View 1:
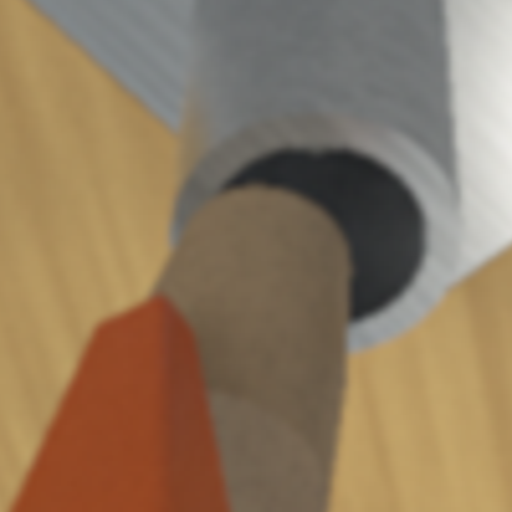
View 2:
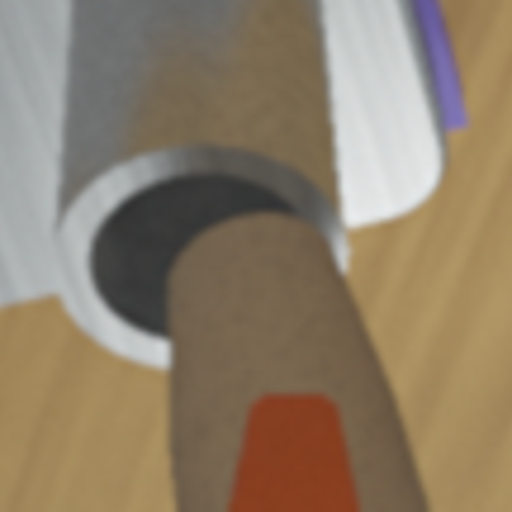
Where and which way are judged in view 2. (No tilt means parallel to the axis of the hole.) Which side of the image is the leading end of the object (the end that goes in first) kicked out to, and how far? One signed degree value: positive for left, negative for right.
7.4°
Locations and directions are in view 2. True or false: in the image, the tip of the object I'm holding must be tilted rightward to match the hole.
True
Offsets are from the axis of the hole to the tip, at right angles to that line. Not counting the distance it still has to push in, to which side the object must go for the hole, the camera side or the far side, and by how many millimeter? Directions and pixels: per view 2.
To the camera side, 0.9 mm.
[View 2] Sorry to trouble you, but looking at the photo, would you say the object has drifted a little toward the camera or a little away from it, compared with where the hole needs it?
away
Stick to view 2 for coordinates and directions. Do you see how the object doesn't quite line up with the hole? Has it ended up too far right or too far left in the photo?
It's ended up too far right.
